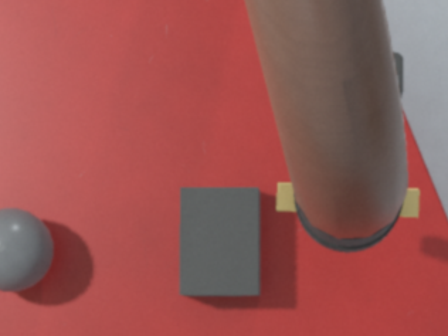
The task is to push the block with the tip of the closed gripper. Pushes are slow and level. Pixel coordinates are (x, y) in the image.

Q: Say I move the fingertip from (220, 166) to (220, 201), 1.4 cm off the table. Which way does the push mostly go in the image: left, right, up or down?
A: down

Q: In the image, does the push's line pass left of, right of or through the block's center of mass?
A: Through it

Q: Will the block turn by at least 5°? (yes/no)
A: no
